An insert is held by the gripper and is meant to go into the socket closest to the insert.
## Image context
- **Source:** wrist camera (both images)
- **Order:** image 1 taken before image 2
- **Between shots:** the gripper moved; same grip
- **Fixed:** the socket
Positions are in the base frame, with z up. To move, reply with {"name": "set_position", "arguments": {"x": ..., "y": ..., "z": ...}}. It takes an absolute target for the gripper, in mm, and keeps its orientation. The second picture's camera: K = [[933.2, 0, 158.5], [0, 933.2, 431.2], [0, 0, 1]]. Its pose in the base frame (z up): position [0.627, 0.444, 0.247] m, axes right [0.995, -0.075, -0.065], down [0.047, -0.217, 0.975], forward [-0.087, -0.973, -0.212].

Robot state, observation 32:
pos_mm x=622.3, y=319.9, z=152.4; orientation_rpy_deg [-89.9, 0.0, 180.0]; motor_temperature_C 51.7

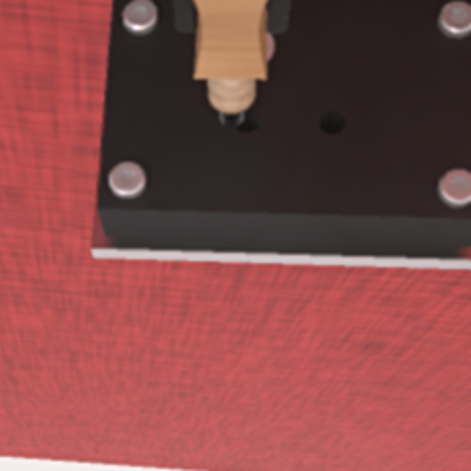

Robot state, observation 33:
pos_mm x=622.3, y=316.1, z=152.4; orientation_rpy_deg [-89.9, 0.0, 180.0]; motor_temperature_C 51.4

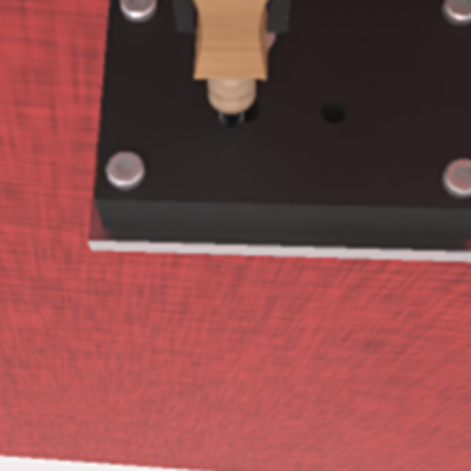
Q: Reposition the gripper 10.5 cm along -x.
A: {"name": "set_position", "arguments": {"x": 517.3, "y": 316.1, "z": 152.4}}
